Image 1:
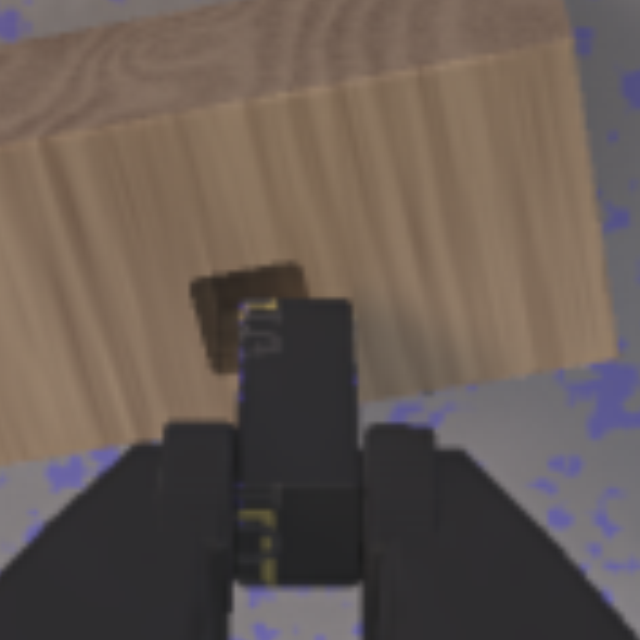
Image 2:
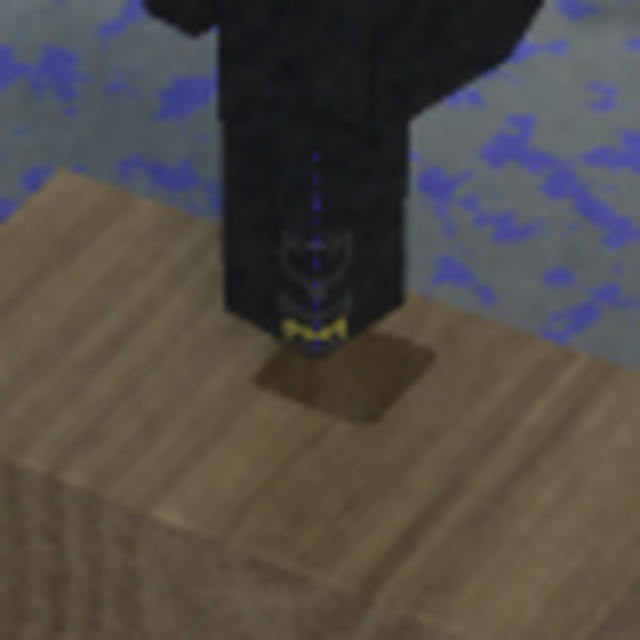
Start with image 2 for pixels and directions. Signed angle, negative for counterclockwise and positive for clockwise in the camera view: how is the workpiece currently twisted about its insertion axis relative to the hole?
12.8°
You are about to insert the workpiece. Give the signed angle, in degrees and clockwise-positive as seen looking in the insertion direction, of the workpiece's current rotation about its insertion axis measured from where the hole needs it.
+12.8°
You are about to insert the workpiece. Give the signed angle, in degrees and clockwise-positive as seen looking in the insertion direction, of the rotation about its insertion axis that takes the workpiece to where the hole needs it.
-12.8°
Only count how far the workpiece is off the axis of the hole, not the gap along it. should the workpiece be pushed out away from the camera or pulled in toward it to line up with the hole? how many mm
pulled in toward the camera, 2.9 mm
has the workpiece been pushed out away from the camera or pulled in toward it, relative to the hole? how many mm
pushed out away from the camera, 2.9 mm
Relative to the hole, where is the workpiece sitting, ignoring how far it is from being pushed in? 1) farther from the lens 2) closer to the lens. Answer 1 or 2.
1
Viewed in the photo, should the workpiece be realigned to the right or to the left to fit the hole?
Right
